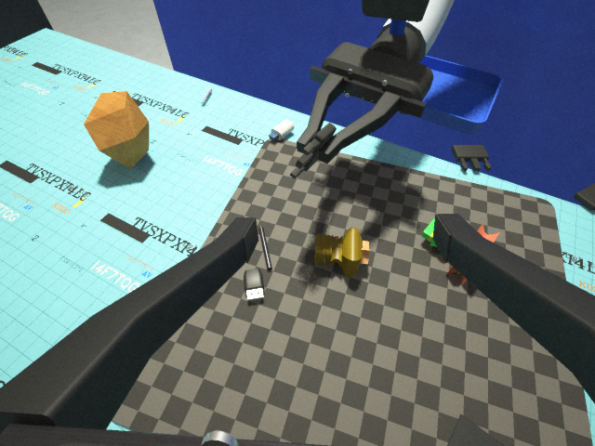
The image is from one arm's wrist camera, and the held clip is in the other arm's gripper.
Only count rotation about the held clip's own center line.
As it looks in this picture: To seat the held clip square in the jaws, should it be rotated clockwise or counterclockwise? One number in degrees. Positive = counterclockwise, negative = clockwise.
18
